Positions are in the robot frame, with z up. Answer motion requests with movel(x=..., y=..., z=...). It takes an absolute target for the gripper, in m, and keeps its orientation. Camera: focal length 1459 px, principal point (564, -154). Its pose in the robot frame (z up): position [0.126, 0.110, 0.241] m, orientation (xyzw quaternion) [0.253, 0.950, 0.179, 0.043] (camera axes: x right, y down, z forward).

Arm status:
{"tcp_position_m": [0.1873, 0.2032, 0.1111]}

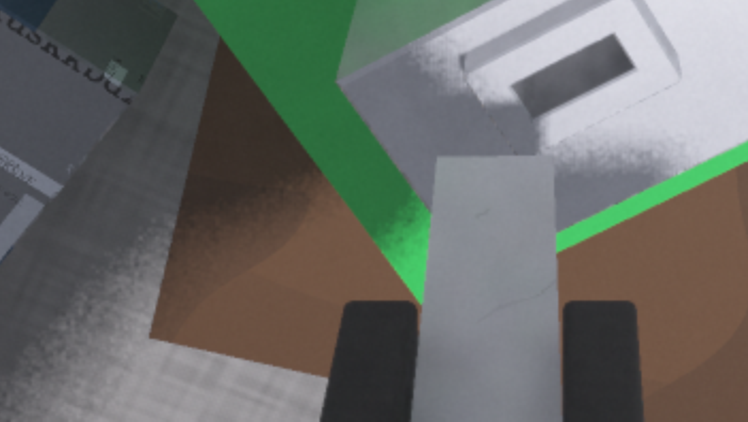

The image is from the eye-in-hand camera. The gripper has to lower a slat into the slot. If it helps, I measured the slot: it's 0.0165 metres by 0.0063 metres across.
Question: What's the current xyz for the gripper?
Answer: [0.1873, 0.2032, 0.1111]
